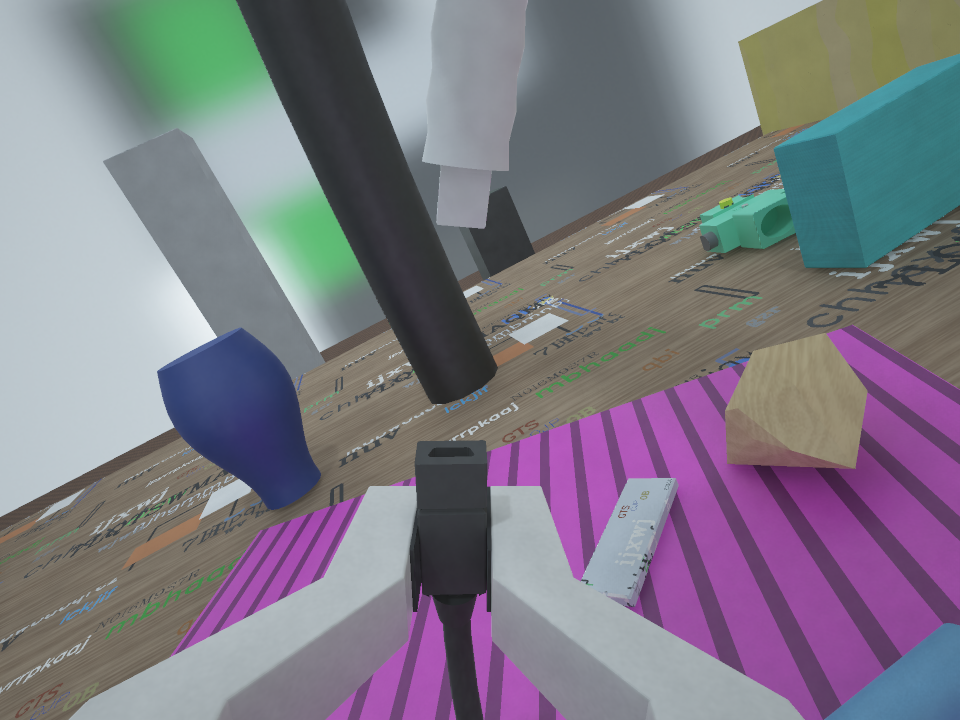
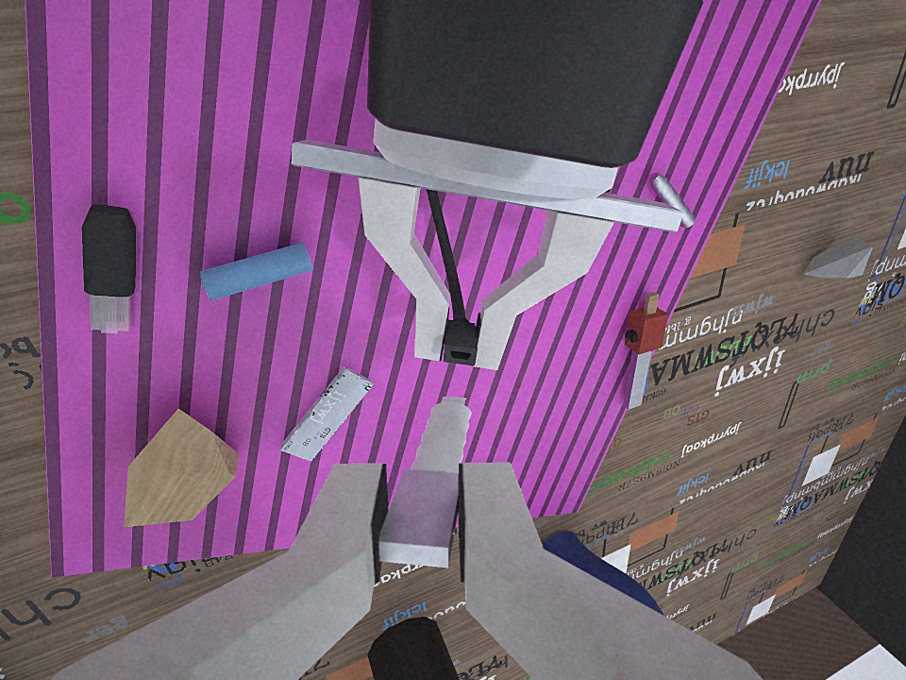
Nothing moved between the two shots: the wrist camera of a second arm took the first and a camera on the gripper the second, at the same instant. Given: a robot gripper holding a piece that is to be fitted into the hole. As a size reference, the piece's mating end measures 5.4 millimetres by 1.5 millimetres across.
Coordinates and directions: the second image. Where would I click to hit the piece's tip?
(454, 399)
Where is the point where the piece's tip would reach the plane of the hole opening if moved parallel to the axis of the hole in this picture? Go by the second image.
(455, 352)
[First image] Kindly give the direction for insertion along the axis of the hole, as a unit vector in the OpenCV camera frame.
[0.00, 0.91, 0.42]
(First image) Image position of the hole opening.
(451, 452)
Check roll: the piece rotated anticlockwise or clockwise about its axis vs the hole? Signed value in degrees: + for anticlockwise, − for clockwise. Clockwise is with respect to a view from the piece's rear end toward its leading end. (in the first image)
8
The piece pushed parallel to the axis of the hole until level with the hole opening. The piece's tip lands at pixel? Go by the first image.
(463, 455)
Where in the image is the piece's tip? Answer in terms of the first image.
(460, 225)
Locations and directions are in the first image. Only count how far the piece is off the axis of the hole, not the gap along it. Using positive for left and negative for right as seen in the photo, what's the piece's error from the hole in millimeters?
-1.6 mm
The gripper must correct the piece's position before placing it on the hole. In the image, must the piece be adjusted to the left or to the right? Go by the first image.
To the left
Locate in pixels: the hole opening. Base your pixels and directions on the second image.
(460, 355)
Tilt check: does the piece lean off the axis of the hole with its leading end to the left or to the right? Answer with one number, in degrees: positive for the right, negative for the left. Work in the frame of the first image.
-6
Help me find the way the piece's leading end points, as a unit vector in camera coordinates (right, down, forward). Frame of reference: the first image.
[-0.11, 0.91, 0.41]
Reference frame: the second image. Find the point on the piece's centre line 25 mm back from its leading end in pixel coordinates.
(438, 458)
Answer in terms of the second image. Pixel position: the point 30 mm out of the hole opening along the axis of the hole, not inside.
(460, 403)
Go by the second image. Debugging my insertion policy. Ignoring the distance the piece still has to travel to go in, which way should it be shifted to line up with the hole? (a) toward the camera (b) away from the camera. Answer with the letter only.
b
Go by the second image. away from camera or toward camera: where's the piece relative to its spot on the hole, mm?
toward camera, 1.0 mm
